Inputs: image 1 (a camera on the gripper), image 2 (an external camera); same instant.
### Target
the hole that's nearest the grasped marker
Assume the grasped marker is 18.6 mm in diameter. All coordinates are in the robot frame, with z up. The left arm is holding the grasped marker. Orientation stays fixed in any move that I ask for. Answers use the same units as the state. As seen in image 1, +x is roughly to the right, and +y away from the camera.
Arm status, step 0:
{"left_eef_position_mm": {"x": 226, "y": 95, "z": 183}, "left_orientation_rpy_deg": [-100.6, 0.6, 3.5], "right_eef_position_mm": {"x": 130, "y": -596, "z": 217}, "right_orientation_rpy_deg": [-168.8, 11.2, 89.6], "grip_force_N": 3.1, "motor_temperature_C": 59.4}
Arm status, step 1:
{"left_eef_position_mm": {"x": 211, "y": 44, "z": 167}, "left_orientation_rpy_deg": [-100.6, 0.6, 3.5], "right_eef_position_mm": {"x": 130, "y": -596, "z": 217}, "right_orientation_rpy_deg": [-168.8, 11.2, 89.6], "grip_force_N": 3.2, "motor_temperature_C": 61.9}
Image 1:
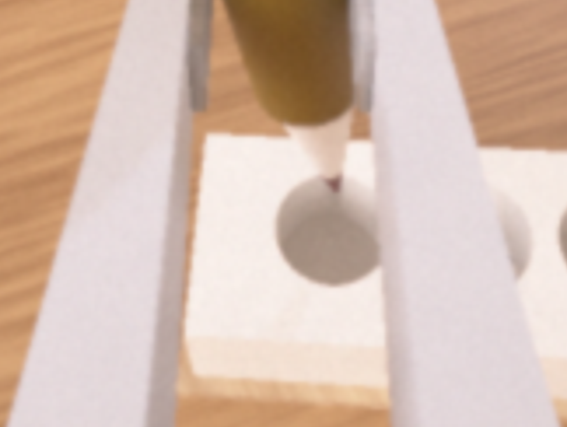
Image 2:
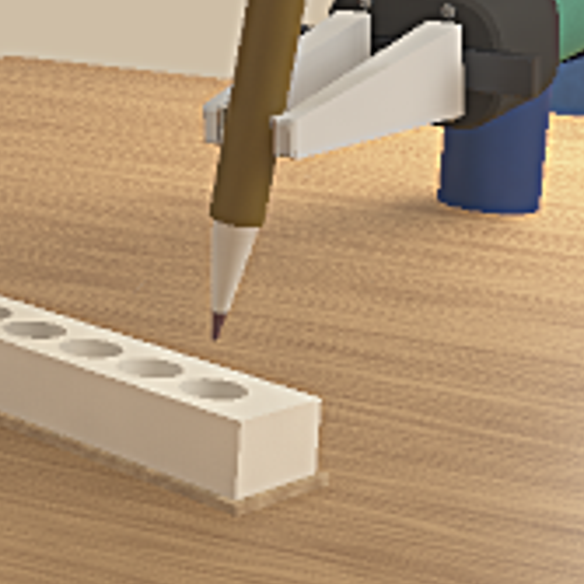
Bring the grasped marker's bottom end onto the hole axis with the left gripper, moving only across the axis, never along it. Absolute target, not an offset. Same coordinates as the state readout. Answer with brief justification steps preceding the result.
Now at {"x": 211, "y": 44, "z": 167}
Move by {"x": 0, "y": -1, "z": 0}
x: 211 + 0 = 211
y: 44 - 1 = 43
z: 167 + 0 = 167
Answer: {"x": 211, "y": 43, "z": 167}

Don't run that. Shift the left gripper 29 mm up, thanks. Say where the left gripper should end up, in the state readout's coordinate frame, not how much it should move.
{"x": 211, "y": 44, "z": 196}
